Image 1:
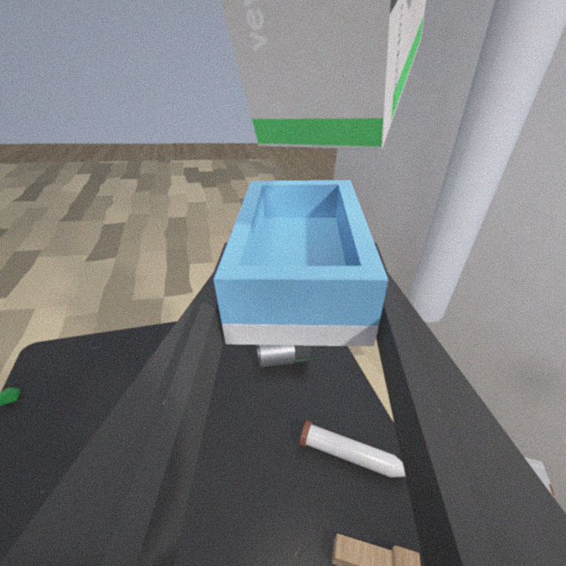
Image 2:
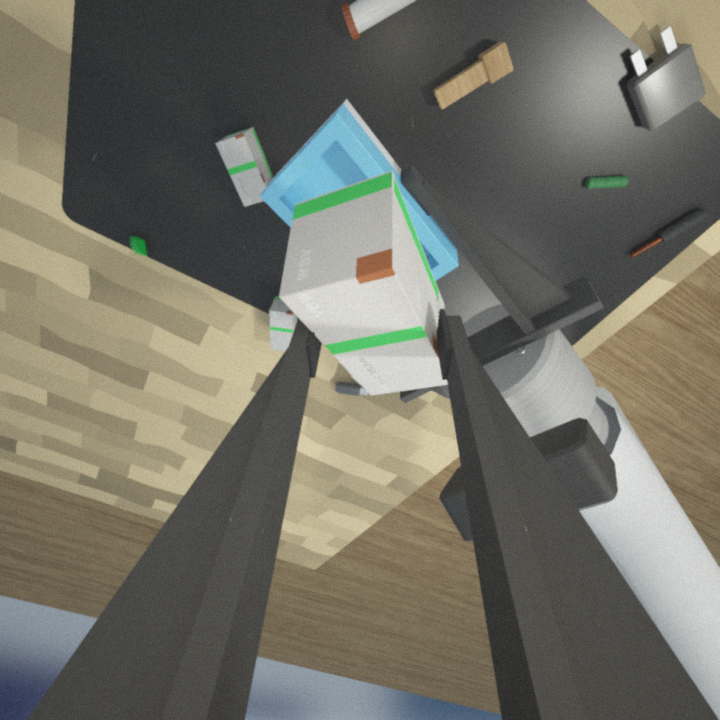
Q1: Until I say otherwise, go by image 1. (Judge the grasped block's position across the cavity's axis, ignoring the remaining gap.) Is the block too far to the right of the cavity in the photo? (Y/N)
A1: Y

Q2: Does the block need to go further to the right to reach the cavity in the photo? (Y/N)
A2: N

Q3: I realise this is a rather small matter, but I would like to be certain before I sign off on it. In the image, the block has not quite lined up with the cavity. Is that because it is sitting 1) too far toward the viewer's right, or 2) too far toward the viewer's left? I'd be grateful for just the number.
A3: 1

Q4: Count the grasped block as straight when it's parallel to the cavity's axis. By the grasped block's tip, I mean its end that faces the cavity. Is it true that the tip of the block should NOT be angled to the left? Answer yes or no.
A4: no

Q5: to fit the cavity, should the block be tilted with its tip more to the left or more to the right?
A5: left

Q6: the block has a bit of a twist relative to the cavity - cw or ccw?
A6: cw

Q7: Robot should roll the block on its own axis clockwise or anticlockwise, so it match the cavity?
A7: anticlockwise

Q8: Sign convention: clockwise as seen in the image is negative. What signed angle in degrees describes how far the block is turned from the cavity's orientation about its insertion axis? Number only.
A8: -21

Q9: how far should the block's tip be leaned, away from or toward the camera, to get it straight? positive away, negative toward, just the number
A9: -17°

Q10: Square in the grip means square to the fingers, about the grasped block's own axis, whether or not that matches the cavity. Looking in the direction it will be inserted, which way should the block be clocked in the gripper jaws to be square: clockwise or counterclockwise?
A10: Clockwise
